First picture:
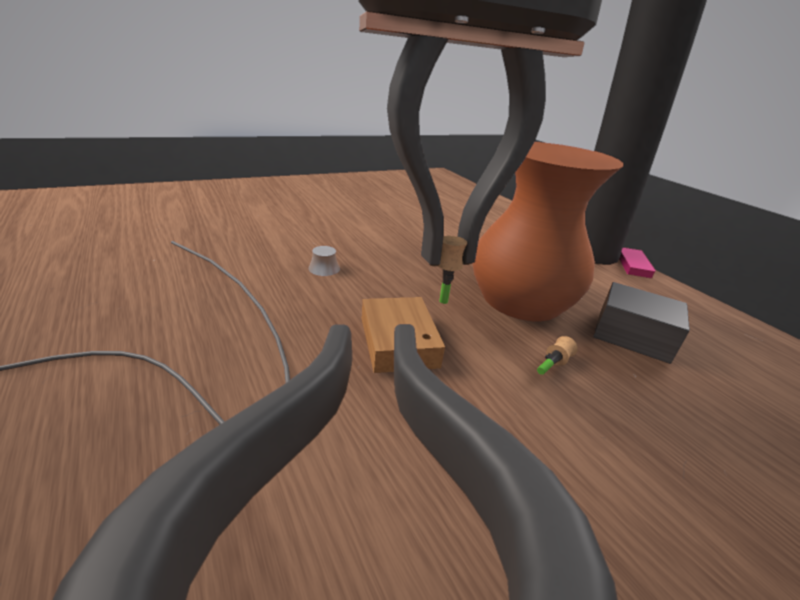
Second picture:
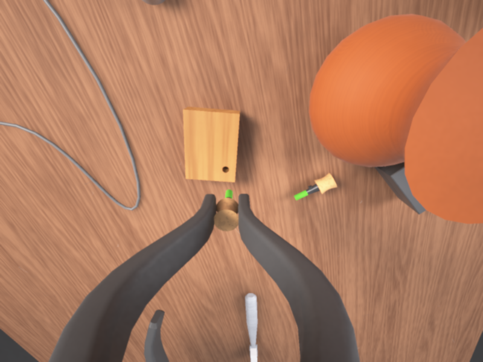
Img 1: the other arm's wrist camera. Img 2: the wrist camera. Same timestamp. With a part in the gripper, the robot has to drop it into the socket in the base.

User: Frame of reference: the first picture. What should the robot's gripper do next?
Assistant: Swing the part's tail end 3° toward the camera, pivoting on its tip. Shift the part 6.4 mm left and 3.3 mm away from the camera. Then push it straight in.
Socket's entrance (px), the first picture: [426, 336]
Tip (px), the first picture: [443, 301]
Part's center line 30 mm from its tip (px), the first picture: [451, 252]
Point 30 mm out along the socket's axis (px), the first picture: [433, 294]
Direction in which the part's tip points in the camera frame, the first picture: [-0.09, 0.87, 0.48]
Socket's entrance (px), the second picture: [225, 169]
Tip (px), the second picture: [229, 192]
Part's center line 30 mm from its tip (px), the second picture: [227, 214]
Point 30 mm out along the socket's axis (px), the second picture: [222, 186]
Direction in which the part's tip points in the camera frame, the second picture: [-0.01, -0.39, 0.92]
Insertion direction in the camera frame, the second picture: [0.00, -0.44, 0.90]
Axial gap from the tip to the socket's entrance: 28.5 mm
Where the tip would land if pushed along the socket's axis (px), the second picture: [231, 176]
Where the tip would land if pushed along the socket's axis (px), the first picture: [436, 341]
